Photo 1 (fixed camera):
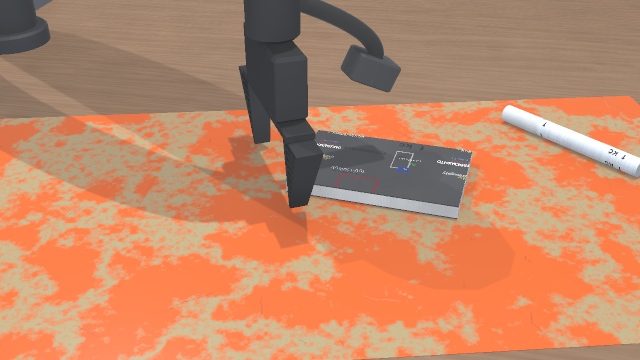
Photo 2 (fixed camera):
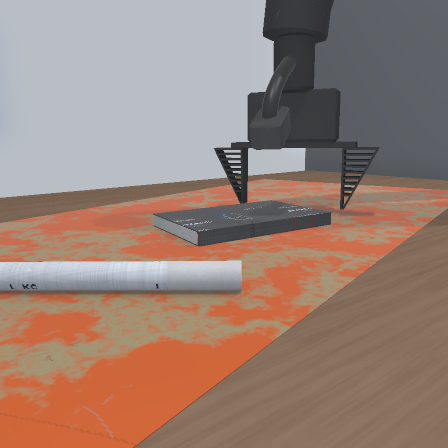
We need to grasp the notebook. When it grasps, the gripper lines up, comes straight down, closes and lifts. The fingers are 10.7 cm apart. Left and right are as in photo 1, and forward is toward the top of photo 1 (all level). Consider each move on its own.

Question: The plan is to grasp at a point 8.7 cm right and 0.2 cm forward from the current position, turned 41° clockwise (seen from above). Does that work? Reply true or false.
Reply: true

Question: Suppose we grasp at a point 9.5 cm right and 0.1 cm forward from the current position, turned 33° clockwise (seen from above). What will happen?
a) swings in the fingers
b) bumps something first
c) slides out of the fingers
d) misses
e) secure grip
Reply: e

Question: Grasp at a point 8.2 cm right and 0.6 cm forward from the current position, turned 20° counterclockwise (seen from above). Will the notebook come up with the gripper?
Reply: No
